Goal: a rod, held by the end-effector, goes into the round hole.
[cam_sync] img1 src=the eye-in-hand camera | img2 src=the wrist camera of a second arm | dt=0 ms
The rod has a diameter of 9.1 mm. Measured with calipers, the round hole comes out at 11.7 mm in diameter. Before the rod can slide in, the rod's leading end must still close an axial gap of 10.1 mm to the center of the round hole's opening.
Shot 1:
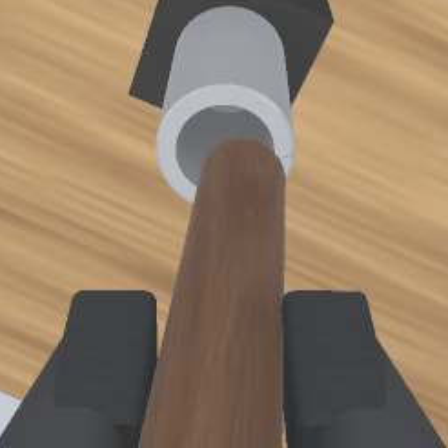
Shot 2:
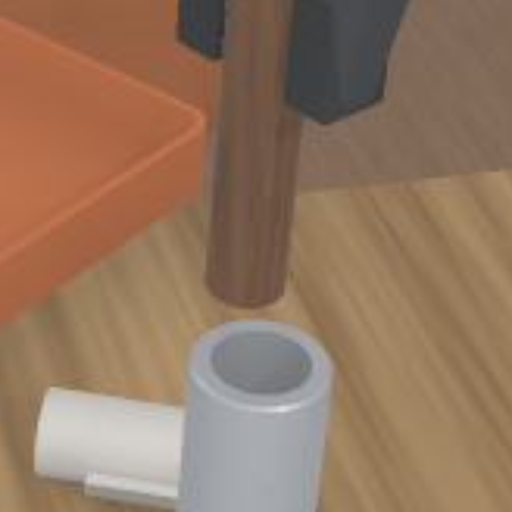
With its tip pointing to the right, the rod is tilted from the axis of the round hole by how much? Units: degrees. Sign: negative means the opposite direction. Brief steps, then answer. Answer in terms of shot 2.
Tip at (244, 287)
30 mm back along its center line: (265, 68)
If it were straight, that would be at (266, 58)
The difference has a component of 0.1 px to the left
At about 9.59 px/mm, that's 0.1 / 9.59 = 0.0 mm
Its tail end leans asin(0.0 / 30) = 0° that way
Final answer: 0
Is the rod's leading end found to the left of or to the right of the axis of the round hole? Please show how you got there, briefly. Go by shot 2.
Tip at (244, 287), round hole at (261, 362)
Gap along the axis ≈ 10.1 mm
Pushed straight in, it lands at (238, 358)
Its miss has a component of 23.4 px to the left
Scale that way ≈ 8.76 px/mm
Offset = 23.4 / 8.76 = 2.7 mm
Final answer: Left
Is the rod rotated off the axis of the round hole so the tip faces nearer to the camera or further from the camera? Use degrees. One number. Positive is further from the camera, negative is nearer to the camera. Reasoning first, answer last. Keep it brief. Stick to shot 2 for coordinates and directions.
If it were straight, the rod would be seen about 53° from end-on
It's seen about 50° from end-on
Its tail end leans 53 - 50 = 3° nearer to the camera, so its tip points further from the camera
Final answer: +3
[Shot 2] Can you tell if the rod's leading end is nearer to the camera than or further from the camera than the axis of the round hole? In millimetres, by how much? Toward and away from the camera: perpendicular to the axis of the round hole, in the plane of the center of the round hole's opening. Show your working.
Shot 2: tip at (244, 287), round hole at (261, 362)
Shot 1: tip at (243, 176), round hole at (224, 150)
Let g be the gap along the axis, d the offset away from shot 2's camera, and s the offset to the right in shot 2
s ≈ -2.7 mm
In shot 2 it looks 8.1 mm out along the axis: 0.78 g + 0.62 d = 8.1
In shot 1 it looks 2.1 mm across the axis (right is positive): 0.71 d - 0.7 s = 2.1
Solving: g = 10.1 mm, d = 0.3 mm
Final answer: Further, 0.3 mm
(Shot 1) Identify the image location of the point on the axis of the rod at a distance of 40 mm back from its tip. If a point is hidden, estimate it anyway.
(215, 406)
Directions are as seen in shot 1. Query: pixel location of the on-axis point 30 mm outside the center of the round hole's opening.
(218, 290)
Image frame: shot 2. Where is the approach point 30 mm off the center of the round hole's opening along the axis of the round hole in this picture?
(283, 143)
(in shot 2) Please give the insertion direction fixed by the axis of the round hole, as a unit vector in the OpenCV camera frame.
[-0.04, 0.85, 0.52]
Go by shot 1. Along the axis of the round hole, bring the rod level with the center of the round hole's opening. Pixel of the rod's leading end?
(243, 138)
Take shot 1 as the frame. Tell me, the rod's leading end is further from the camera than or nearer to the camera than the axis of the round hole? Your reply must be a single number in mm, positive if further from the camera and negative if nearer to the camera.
-1.7
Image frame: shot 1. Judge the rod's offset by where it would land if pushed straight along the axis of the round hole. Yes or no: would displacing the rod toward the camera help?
No
